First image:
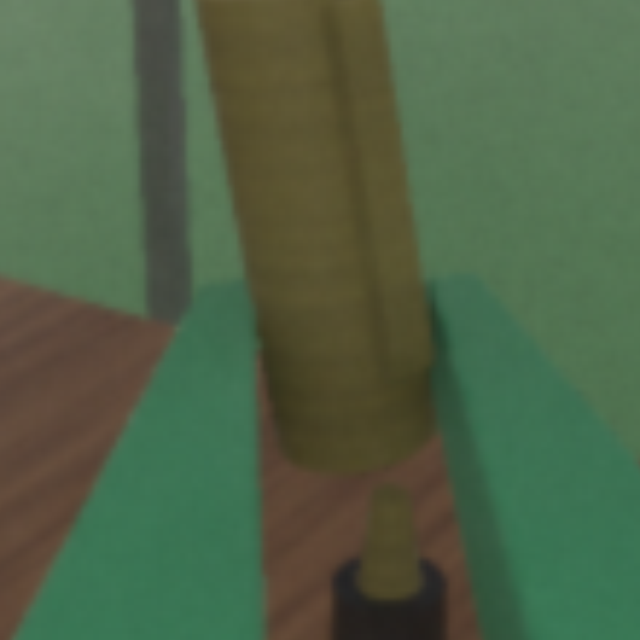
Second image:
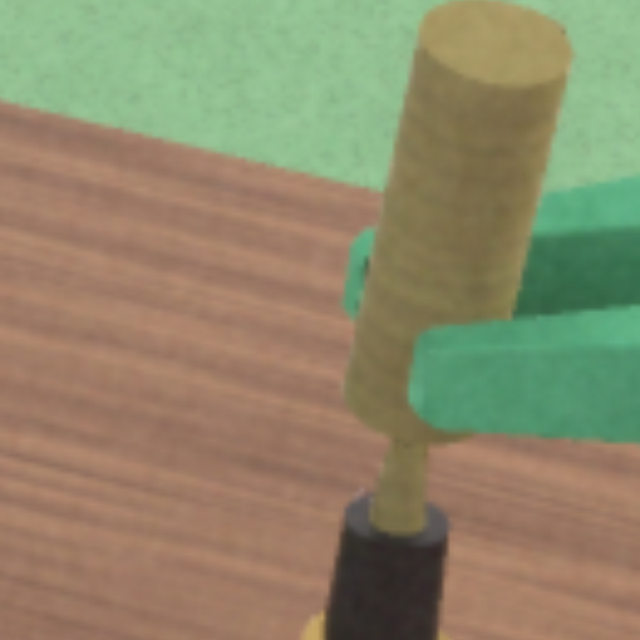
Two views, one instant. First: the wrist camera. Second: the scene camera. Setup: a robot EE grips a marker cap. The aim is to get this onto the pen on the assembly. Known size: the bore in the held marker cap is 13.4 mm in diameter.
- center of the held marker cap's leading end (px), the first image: (358, 433)
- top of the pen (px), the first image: (390, 493)
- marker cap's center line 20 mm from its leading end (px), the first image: (327, 247)
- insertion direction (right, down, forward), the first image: [0.01, 0.92, 0.38]
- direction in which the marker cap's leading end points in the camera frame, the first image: [0.16, 0.91, 0.38]
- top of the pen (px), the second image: (409, 436)
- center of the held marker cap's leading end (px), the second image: (415, 402)
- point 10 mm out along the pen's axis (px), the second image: (421, 356)
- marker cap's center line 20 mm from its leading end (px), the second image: (448, 252)
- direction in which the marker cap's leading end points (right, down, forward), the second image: [-0.16, 0.78, 0.61]
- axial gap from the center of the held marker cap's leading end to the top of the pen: 6 mm
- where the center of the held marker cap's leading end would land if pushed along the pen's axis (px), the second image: (407, 452)
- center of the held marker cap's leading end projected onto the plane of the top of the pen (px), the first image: (358, 488)
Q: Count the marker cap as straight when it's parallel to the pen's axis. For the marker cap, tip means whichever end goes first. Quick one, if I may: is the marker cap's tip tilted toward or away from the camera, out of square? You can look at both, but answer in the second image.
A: Away
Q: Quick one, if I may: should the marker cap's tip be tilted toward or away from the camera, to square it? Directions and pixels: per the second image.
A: Toward
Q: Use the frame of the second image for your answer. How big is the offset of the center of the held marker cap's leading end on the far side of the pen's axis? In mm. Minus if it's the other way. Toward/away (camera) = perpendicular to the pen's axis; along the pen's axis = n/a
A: -3
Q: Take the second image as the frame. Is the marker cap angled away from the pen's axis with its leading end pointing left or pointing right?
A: left
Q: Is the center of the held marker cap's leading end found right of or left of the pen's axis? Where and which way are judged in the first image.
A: left
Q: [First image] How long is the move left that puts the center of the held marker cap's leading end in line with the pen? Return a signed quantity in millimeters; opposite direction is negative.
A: -3
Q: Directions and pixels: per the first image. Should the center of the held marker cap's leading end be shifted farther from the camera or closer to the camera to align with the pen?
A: closer
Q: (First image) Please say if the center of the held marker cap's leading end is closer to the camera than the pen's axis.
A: no
